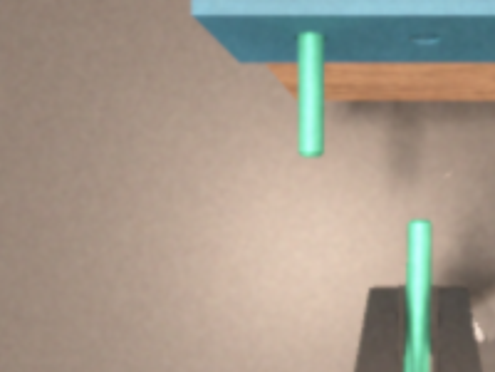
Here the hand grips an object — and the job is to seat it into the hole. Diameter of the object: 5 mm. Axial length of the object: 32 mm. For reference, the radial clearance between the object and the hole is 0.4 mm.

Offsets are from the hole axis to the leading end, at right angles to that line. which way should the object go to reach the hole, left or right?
right
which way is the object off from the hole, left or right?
left
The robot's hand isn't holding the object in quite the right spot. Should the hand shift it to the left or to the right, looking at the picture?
It should shift it to the right.
